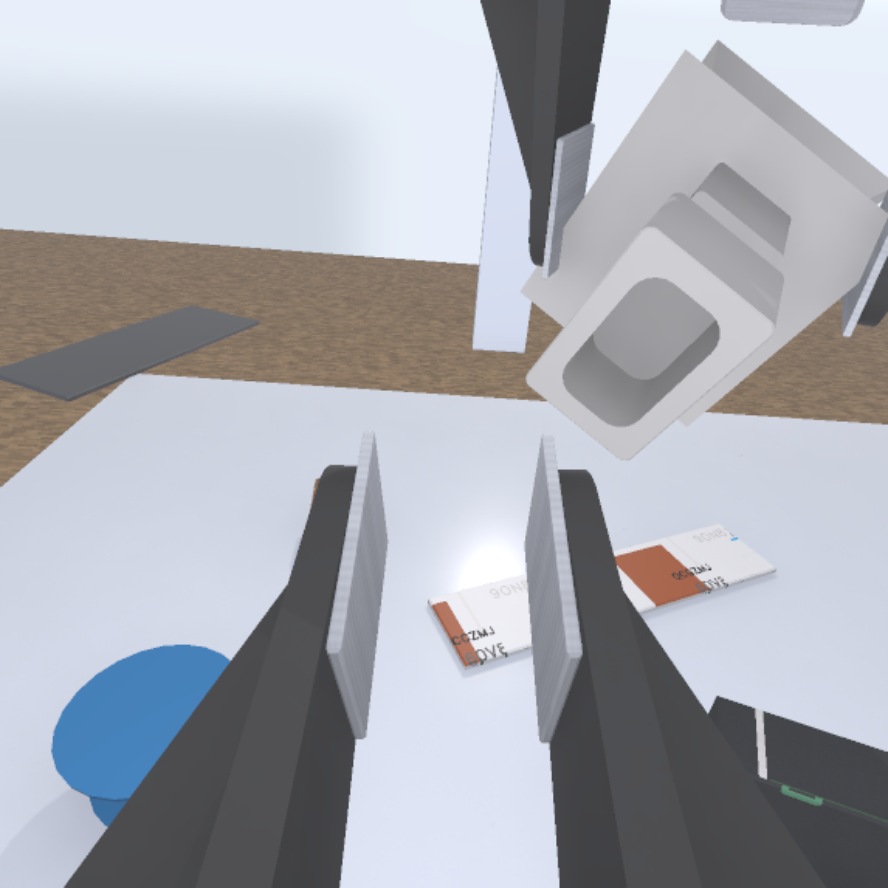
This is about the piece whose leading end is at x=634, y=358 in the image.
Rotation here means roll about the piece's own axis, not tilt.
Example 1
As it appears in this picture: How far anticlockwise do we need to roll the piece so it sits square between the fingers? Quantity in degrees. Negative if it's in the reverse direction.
29
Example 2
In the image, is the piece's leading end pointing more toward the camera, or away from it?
Toward
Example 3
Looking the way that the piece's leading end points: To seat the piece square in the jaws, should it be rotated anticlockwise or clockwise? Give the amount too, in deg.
Clockwise, 29°
